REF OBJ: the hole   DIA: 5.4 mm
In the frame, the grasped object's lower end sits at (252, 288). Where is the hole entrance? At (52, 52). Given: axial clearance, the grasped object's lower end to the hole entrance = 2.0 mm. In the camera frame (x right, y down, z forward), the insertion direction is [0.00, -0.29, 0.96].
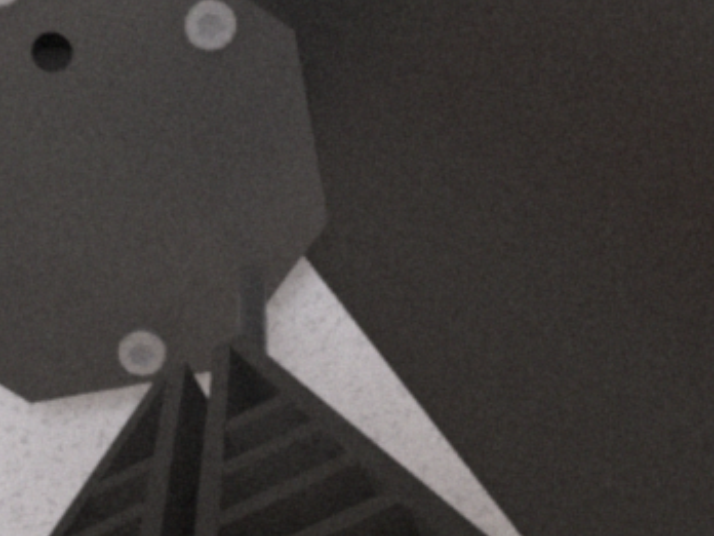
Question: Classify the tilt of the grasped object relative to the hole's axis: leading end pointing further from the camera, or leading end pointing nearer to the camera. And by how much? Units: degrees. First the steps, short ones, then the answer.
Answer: Leading end at (252, 288)
10 mm back along its center line: (252, 316)
If it were straight, that would be at (254, 317)
The difference has a component of 1.1 px nearer to the camera
At about 7.3 px/mm, that's 1.1 / 7.3 = 0.2 mm
Its back end leans asin(0.2 / 10) = 1° that way, so its leading end points further from the camera
Answer: Further, 1°

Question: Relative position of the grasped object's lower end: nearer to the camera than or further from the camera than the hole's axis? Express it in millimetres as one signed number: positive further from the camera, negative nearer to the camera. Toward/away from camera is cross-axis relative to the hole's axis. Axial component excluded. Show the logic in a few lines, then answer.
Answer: Leading end at (252, 288), hole at (52, 52)
Gap along the axis ≈ 2.0 mm
Pushed straight in, it lands at (252, 282)
Its miss has a component of 199.9 px further from the camera
Scale that way ≈ 7.23 px/mm
Offset = 199.9 / 7.23 = 27.6 mm
Answer: 27.6

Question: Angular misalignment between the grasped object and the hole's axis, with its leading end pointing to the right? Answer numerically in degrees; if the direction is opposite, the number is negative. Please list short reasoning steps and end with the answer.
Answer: Leading end at (252, 288)
10 mm back along its center line: (252, 316)
If it were straight, that would be at (254, 317)
The difference has a component of 2.5 px to the left
At about 7.83 px/mm, that's 2.5 / 7.83 = 0.3 mm
Its back end leans asin(0.3 / 10) = 2° that way, so its leading end points to the right
Answer: 2
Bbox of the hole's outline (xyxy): [31, 31, 73, 72]
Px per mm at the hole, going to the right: 7.8
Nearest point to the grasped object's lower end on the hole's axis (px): (50, 55)
